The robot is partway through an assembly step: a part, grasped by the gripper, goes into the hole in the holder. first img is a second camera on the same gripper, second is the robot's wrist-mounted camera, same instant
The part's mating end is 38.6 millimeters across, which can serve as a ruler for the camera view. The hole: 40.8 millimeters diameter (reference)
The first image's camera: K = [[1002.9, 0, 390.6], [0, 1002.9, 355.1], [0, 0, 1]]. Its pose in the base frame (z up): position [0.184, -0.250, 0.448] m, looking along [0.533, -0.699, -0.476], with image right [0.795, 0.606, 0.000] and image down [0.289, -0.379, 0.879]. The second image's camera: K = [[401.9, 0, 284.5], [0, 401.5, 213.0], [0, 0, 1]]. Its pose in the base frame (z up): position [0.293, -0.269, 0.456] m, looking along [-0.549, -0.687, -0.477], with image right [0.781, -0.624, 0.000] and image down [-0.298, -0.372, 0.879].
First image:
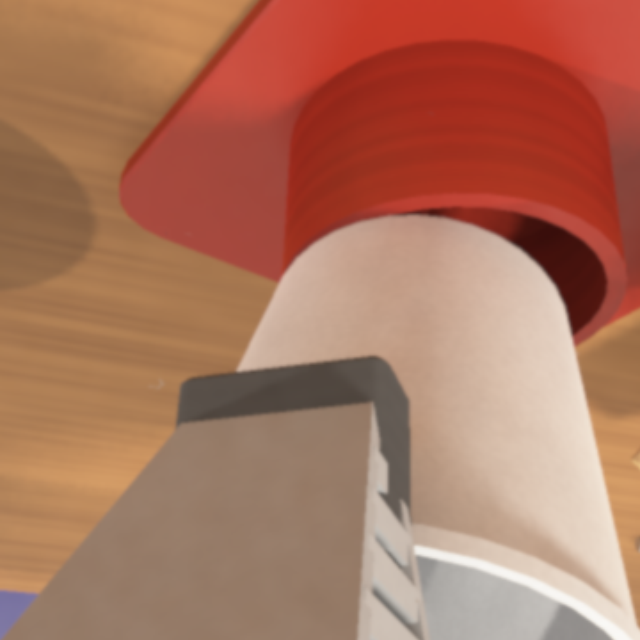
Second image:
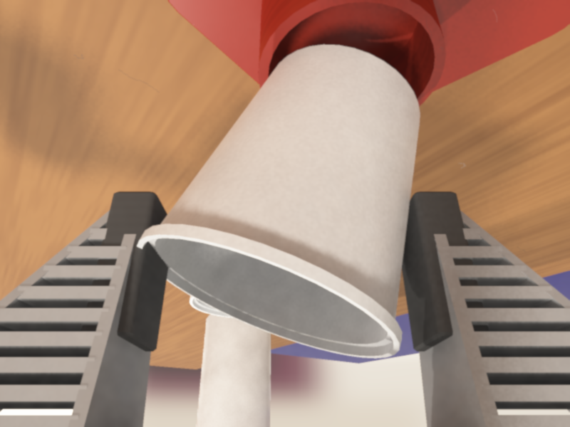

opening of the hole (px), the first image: (452, 298)
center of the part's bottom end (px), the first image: (418, 340)
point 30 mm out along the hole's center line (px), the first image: (460, 513)
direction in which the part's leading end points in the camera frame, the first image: [0.10, -0.66, 0.74]
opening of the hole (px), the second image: (349, 78)
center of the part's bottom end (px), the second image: (340, 111)
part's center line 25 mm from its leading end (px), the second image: (308, 190)
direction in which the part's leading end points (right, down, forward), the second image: [0.35, -0.83, 0.44]
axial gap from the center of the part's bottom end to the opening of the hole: 6.9 mm
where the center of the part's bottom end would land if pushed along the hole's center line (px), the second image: (339, 91)
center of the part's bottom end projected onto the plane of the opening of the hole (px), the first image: (417, 295)

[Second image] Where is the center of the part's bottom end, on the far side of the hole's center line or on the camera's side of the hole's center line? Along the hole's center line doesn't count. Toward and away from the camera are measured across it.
far side

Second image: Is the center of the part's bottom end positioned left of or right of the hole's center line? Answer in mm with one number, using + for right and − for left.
-2.9

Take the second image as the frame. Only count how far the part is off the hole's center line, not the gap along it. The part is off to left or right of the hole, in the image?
Left

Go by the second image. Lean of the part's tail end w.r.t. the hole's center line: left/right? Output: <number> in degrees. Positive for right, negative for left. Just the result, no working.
-20

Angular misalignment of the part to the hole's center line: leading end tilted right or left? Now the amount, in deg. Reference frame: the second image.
20 deg right
